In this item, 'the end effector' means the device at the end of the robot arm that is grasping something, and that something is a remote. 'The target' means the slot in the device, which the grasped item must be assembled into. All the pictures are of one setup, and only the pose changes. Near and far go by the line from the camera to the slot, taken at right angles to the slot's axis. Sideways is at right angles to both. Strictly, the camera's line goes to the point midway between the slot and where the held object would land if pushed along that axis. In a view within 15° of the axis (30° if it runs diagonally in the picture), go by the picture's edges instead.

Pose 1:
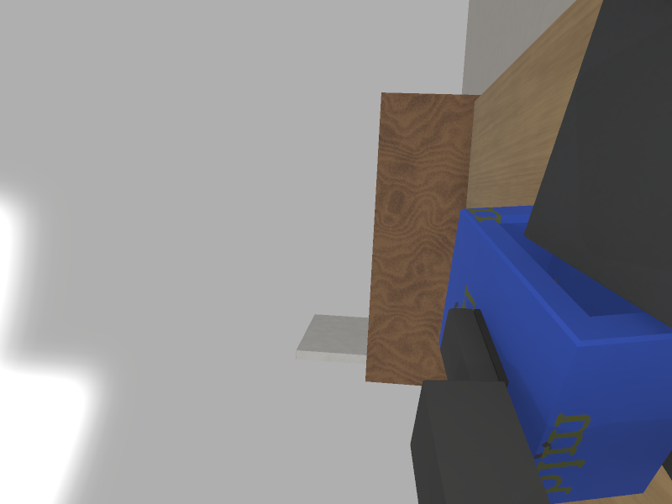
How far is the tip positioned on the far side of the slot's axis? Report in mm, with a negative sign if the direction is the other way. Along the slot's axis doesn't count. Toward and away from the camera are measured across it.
-7.3

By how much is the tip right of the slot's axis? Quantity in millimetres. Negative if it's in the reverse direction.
7.3

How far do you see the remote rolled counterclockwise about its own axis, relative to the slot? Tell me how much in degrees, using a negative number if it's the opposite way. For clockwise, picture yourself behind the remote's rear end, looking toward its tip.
15

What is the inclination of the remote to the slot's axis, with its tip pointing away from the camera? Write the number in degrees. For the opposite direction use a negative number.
-4
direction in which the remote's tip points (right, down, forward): [-0.08, 0.87, 0.49]
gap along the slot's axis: 1.6 mm

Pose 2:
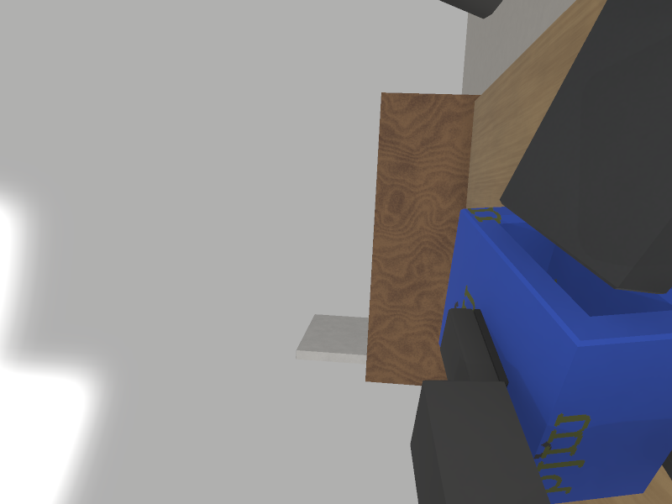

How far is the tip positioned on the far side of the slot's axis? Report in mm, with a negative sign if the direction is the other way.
-4.6

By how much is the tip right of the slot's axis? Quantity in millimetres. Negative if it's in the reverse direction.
-1.6

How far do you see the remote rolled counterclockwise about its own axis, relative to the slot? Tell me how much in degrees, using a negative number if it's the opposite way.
11

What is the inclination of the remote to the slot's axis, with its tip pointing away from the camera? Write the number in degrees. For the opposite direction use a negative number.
-11
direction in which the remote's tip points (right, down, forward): [-0.30, 0.83, 0.47]
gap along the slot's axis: 4.2 mm

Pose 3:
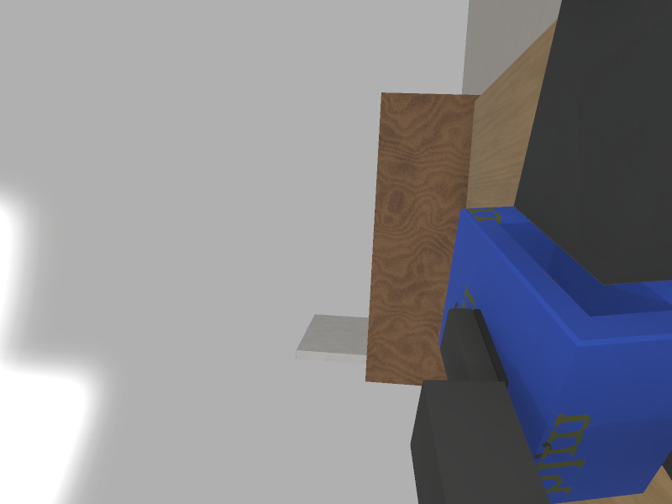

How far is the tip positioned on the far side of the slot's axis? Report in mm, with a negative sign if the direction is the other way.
0.0

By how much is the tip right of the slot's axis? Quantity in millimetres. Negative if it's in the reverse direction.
0.0

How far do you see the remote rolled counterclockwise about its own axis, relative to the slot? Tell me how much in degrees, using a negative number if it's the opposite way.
0

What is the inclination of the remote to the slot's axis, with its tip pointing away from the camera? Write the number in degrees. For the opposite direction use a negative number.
0
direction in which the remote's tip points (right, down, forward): [0.00, 0.86, 0.51]
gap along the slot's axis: 3.5 mm

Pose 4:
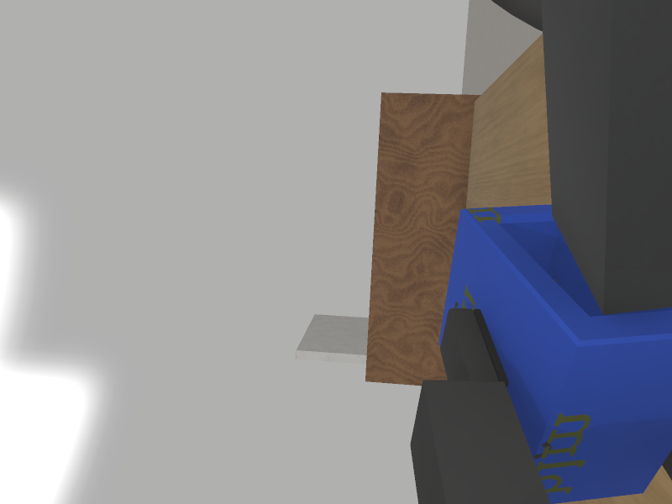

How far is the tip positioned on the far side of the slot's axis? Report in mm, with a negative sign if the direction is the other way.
-3.2

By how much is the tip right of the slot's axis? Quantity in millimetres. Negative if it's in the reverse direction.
6.3

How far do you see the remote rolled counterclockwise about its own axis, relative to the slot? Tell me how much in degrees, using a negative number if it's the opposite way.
-16

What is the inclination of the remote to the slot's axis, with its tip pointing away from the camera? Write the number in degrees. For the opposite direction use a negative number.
13
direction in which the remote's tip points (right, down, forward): [0.31, 0.79, 0.52]
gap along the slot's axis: 3.5 mm

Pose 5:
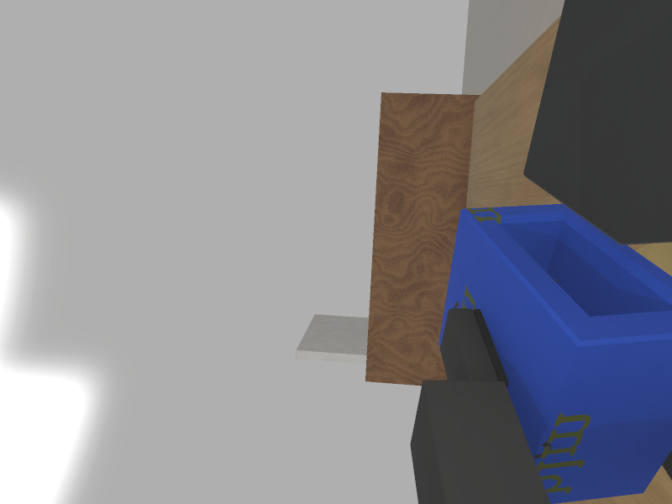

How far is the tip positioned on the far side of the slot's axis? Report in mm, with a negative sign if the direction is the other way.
0.5

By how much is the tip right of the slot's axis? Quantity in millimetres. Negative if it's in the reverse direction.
0.4

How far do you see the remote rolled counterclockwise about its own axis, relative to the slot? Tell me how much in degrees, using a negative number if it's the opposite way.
0

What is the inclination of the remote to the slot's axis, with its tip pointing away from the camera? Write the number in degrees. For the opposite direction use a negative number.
0
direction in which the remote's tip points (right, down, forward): [0.00, 0.86, 0.51]
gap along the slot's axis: 11.8 mm

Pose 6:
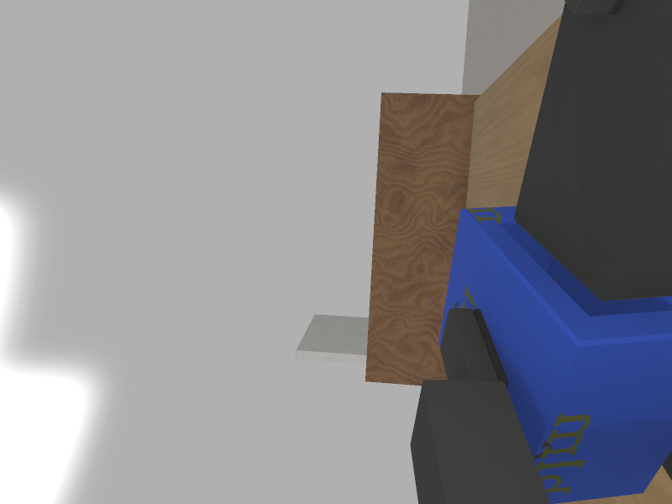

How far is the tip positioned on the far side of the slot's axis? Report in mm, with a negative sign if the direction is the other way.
-0.3

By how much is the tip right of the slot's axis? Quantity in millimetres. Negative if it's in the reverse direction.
0.7

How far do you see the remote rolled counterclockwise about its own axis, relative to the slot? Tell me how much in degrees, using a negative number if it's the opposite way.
0

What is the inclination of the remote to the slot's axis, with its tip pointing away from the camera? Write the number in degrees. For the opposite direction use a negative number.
0
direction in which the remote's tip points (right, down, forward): [0.00, 0.86, 0.51]
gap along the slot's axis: 0.2 mm

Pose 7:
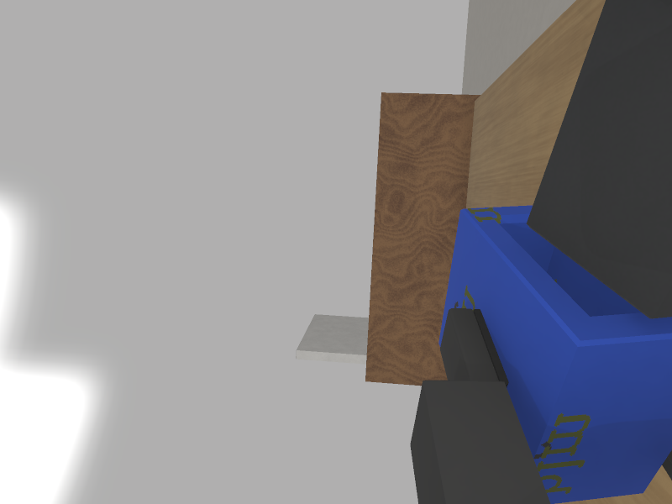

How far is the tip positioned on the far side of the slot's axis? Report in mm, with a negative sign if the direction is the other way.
-6.0

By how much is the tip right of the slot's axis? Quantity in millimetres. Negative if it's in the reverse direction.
5.8

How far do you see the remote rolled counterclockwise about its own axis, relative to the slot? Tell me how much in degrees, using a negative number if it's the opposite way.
7

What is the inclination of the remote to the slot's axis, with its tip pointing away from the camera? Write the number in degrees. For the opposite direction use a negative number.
-3
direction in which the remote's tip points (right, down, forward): [-0.09, 0.86, 0.51]
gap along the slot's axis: 2.4 mm

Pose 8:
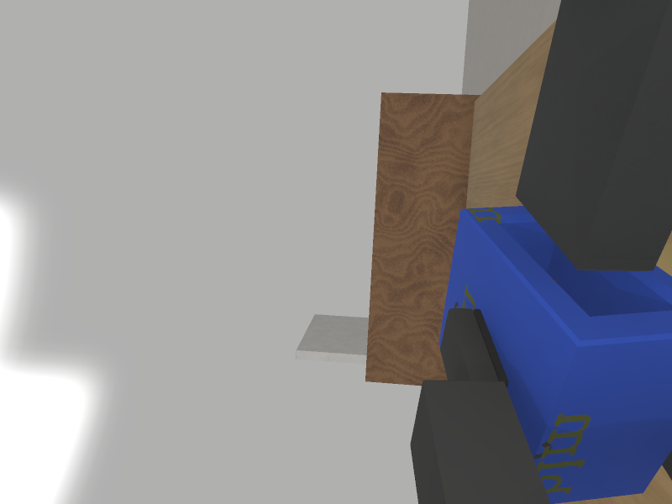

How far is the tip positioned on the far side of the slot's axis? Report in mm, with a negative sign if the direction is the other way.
1.2

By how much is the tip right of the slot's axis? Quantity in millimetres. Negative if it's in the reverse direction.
-2.1

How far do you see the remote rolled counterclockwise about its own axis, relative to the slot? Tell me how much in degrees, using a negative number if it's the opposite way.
-8

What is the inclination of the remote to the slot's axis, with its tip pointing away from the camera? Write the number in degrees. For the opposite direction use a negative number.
0
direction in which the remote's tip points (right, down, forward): [0.00, 0.86, 0.51]
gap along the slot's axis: 4.8 mm
